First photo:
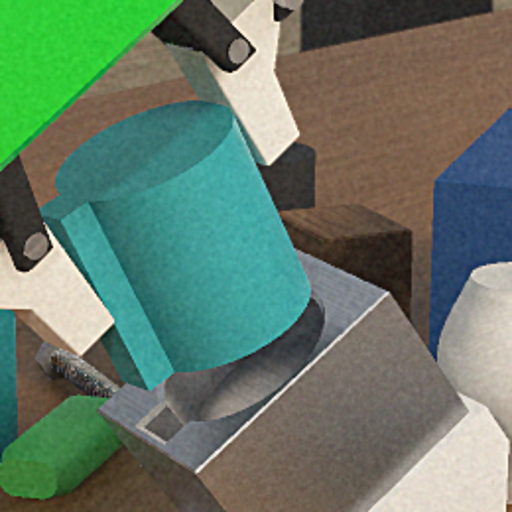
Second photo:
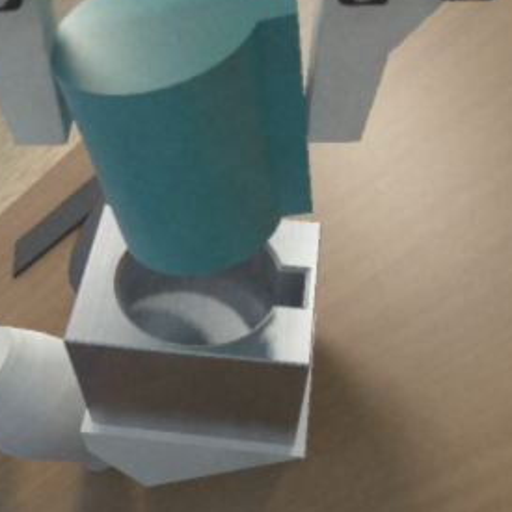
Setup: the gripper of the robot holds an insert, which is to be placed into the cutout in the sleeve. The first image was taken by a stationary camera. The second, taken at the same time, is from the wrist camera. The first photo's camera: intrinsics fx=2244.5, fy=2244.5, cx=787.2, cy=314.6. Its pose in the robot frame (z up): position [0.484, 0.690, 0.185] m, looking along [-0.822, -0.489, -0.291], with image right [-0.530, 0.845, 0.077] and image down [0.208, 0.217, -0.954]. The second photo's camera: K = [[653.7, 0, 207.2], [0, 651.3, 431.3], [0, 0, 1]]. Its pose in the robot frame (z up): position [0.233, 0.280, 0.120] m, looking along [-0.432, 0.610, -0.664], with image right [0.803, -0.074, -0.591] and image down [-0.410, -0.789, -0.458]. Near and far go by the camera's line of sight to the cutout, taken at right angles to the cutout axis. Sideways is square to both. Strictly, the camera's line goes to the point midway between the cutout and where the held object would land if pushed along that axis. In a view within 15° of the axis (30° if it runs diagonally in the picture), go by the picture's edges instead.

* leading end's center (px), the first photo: (226, 317)
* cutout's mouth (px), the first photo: (240, 351)
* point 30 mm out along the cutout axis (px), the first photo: (157, 239)
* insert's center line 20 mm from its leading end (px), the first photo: (183, 230)
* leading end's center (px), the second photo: (201, 213)
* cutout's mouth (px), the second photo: (198, 277)
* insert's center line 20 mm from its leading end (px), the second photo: (178, 125)
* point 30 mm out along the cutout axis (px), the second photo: (192, 158)
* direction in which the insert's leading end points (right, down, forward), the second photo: [0.19, 0.48, 0.85]
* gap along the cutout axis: 1.2 cm
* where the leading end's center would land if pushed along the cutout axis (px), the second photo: (203, 254)
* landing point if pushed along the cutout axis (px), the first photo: (258, 360)

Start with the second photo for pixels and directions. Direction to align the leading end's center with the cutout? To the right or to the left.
left

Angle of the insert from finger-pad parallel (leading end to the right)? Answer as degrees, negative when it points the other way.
9.9

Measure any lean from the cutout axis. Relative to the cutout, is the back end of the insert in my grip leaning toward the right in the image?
No

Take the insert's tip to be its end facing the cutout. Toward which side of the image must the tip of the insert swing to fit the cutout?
Left

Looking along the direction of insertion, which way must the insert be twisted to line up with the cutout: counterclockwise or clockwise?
clockwise

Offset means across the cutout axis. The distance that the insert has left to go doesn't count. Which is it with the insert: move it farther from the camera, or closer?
Move it closer to the camera, 7 mm.

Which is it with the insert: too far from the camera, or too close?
Too far from the camera, 7 mm.

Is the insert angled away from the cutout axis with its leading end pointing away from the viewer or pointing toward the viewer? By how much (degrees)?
1.1° toward

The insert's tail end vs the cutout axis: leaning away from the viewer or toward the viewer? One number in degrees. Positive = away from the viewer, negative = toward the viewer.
1.1

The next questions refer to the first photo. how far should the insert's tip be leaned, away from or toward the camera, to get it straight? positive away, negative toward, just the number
+3.1°

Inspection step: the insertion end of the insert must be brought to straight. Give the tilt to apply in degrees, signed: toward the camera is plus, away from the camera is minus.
-3.1°

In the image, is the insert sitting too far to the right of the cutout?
Yes

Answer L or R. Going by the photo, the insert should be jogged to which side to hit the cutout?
L
